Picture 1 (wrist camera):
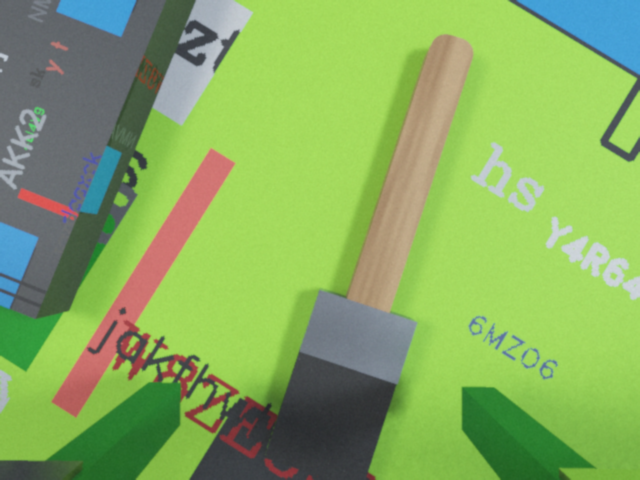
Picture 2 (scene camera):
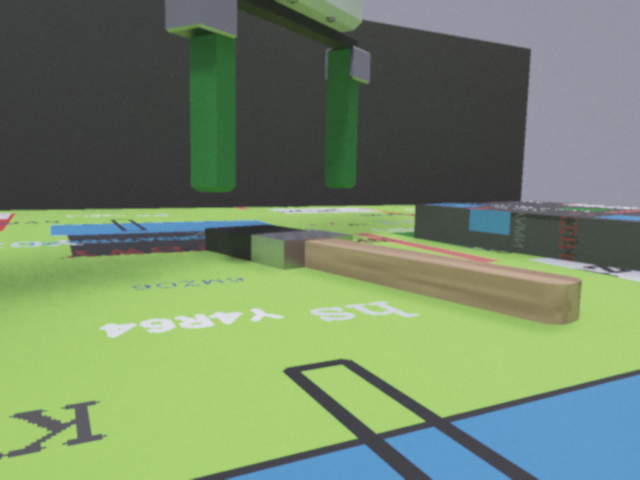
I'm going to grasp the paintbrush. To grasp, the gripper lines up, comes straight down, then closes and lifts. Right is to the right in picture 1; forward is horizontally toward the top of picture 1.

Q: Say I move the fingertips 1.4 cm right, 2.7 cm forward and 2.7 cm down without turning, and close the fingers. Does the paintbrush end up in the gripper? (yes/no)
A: yes

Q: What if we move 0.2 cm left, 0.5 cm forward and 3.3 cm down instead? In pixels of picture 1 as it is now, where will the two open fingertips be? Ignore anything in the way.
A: (202, 364) and (431, 367)
